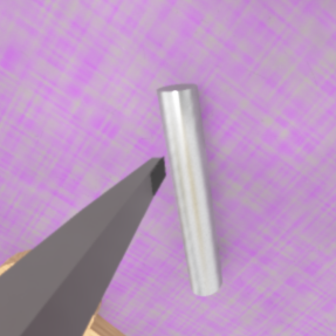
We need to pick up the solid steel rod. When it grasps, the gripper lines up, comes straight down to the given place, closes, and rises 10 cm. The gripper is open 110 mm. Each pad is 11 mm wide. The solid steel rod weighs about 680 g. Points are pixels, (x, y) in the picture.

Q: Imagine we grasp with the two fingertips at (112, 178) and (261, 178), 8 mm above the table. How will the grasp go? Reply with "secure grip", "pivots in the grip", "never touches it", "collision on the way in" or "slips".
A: secure grip
